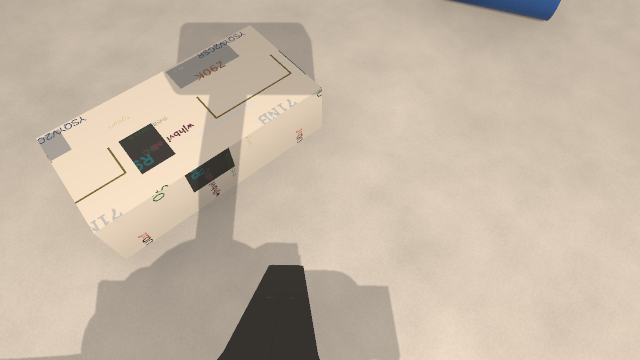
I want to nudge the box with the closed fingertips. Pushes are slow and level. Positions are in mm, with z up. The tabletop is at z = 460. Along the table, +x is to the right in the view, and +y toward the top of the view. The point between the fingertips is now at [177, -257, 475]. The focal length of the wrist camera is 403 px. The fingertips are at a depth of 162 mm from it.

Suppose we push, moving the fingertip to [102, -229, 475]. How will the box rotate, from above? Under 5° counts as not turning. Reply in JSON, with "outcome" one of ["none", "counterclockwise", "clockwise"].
{"outcome": "clockwise"}

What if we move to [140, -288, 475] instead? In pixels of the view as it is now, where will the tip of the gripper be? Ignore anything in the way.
[181, 352]

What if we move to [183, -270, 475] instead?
[300, 303]

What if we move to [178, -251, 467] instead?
[290, 262]

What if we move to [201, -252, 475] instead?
[345, 258]
